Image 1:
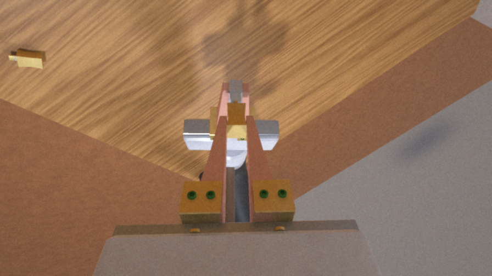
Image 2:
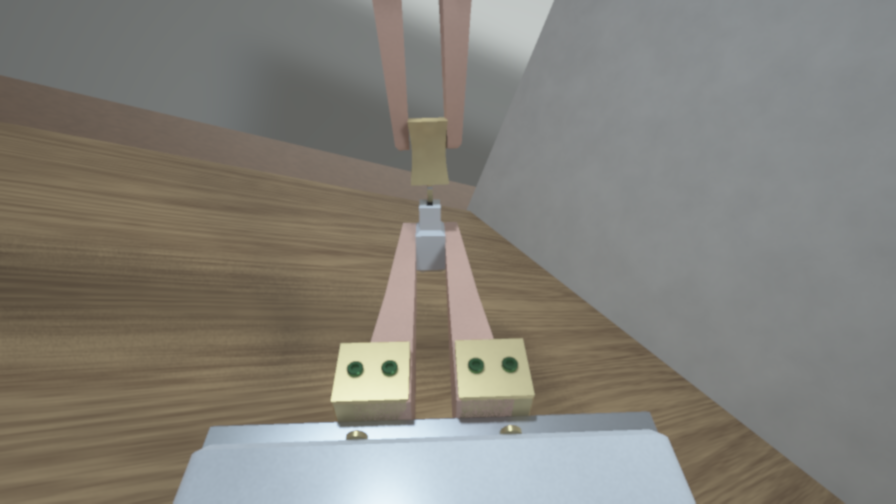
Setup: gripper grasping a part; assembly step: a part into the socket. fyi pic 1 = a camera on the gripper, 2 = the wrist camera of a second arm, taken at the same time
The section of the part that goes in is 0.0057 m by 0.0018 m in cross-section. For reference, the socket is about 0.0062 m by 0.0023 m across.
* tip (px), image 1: (236, 103)
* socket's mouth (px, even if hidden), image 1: (235, 106)
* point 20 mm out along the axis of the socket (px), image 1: (236, 126)
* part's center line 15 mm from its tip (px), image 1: (236, 117)
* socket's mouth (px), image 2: (429, 203)
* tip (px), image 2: (430, 200)
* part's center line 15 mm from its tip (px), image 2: (428, 158)
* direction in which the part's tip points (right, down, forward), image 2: [0.02, 0.93, 0.36]
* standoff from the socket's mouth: 0.2 mm
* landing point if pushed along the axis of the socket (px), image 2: (430, 200)
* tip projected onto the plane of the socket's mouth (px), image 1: (236, 102)
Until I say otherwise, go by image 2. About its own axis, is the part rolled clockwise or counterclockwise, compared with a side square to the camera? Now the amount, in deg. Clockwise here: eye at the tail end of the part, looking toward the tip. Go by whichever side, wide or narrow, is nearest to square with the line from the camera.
Can't tell exactly from this view: probably between 11° clockwise and 20° counterclockwise. A closer look or another angle would help.
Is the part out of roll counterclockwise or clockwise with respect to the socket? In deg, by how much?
Can't tell exactly from this view: probably between 9° clockwise and 21° counterclockwise. I'd look again from closer, or from another side.
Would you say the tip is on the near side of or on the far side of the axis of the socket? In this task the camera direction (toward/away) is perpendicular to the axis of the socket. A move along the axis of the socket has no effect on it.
far side
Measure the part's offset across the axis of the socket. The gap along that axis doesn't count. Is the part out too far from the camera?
Yes
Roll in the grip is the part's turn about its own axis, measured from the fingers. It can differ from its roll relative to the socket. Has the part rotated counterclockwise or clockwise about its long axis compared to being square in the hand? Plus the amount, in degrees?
Can't tell exactly from this view: probably between 11° clockwise and 19° counterclockwise. A closer look or another angle would help.
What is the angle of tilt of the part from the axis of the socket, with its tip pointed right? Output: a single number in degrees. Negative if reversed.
+1
